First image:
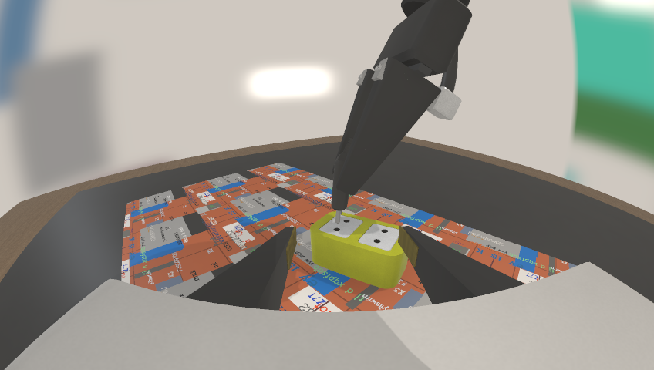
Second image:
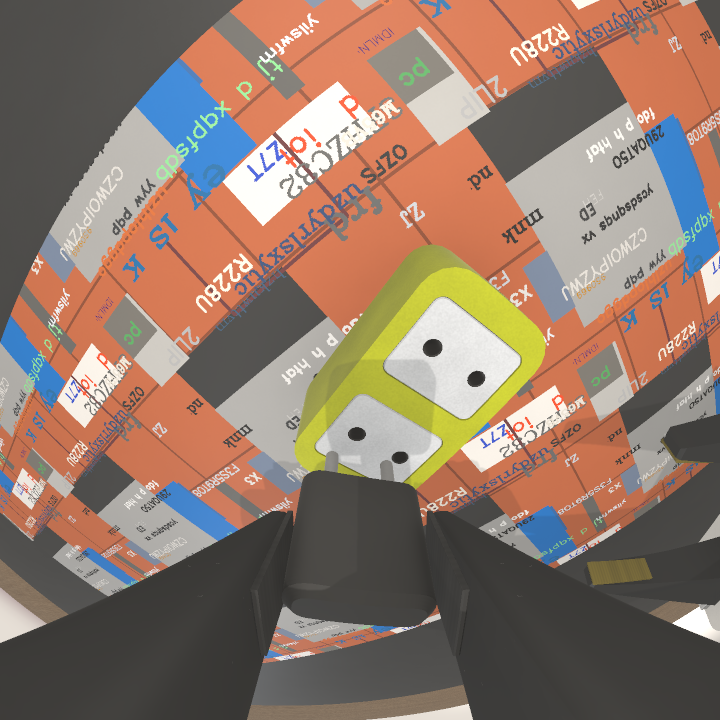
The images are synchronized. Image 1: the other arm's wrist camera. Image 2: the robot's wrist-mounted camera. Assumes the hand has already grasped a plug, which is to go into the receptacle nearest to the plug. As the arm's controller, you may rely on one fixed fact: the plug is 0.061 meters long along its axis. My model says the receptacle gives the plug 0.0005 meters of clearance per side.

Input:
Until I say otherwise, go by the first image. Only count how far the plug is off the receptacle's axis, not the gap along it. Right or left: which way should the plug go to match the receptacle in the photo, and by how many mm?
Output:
Right, 3.2 mm

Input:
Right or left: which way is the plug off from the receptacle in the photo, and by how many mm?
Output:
Left, 3.2 mm

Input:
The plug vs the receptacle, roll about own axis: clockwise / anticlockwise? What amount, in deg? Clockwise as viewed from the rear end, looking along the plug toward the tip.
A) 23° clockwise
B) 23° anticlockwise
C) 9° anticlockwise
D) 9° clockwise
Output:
B

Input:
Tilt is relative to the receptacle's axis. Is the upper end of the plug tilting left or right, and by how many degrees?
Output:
Right, 5 degrees

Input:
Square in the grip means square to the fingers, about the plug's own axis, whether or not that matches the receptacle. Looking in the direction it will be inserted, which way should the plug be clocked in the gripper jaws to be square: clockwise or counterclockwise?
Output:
Counterclockwise

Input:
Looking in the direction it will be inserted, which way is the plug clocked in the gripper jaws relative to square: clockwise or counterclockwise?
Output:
Clockwise

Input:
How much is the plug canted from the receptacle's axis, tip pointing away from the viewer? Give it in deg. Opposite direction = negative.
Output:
0

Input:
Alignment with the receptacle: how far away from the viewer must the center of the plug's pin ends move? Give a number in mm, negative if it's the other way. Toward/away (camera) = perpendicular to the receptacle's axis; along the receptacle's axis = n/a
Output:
-6.5

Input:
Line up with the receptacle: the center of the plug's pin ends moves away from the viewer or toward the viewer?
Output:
Toward
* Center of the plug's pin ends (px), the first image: (338, 217)
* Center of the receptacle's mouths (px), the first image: (341, 225)
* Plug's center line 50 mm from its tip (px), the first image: (343, 168)
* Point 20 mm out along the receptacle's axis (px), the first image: (342, 206)
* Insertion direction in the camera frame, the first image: [0.01, 0.94, 0.35]
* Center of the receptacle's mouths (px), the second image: (379, 446)
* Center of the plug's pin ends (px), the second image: (359, 459)
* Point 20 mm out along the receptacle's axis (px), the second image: (381, 487)
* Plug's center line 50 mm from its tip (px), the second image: (360, 578)
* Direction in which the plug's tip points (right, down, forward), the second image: [0.00, -0.38, 0.93]
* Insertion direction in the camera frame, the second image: [0.00, -0.46, 0.89]
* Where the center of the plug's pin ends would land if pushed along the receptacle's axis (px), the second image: (359, 451)
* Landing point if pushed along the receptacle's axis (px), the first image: (338, 221)
